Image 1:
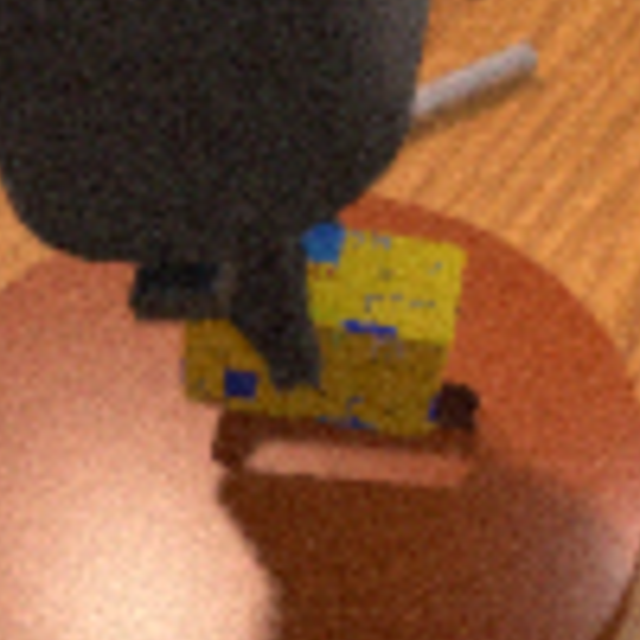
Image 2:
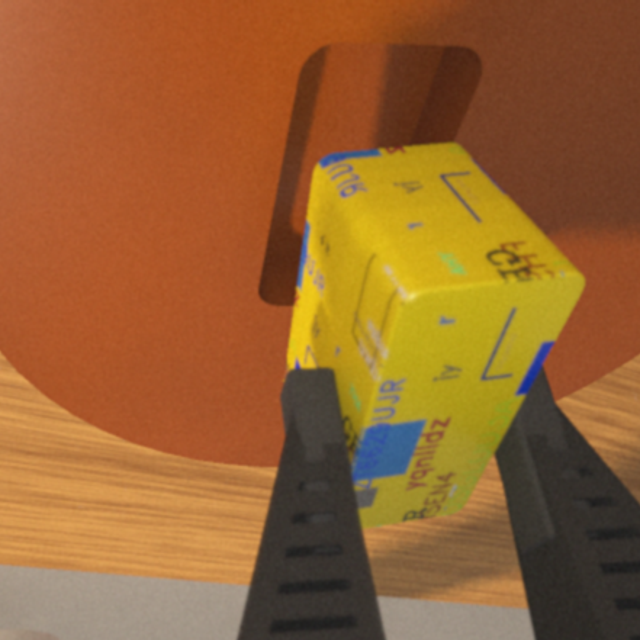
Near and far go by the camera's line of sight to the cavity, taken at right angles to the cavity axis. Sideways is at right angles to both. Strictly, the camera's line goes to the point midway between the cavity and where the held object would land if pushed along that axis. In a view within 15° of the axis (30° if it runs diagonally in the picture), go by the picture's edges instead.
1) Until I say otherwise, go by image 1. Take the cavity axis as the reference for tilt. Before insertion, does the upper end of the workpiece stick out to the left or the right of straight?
right
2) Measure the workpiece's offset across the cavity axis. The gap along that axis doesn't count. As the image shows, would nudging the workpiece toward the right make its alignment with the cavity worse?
No
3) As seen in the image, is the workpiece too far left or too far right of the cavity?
Too far left
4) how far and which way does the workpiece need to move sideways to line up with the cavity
5.3 mm right
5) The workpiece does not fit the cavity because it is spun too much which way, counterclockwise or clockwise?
counterclockwise
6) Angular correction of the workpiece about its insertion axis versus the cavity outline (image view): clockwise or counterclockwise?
clockwise
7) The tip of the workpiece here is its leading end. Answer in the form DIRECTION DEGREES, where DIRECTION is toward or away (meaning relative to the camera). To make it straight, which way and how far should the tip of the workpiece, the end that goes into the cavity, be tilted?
toward 9
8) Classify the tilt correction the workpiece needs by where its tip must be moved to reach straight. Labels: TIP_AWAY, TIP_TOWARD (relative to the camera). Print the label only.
TIP_TOWARD
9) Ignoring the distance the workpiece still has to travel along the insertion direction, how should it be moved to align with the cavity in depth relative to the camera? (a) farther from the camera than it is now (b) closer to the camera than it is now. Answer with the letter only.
b
